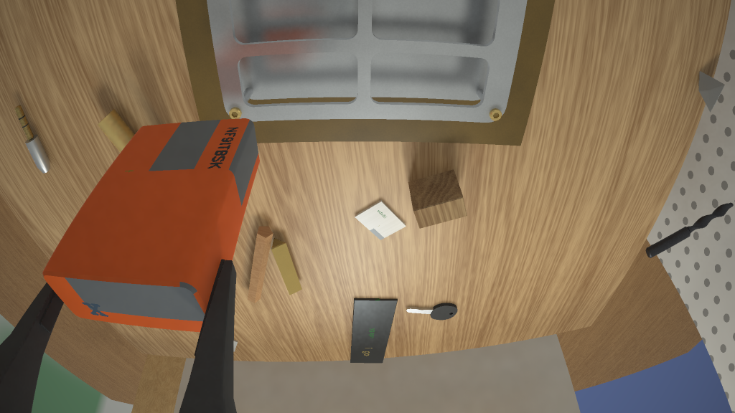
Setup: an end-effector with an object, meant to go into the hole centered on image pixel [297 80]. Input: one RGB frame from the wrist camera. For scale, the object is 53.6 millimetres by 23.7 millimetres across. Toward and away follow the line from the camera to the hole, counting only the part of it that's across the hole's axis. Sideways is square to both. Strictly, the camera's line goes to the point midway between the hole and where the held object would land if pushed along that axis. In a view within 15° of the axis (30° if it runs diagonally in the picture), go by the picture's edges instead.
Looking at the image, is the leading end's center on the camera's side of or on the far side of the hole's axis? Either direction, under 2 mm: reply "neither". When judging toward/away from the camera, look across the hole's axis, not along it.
Far side
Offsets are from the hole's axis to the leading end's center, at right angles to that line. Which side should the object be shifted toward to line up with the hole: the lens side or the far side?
the lens side
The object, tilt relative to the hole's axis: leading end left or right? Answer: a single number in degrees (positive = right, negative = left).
-2
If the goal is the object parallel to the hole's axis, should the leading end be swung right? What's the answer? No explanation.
Yes
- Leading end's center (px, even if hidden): (197, 144)
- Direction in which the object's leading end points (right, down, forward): [-0.06, -0.67, 0.74]
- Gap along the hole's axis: 36 mm
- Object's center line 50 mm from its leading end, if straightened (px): (149, 227)
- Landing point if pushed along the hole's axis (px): (222, 107)
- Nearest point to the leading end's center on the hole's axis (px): (284, 113)
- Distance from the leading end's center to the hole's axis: 42 mm
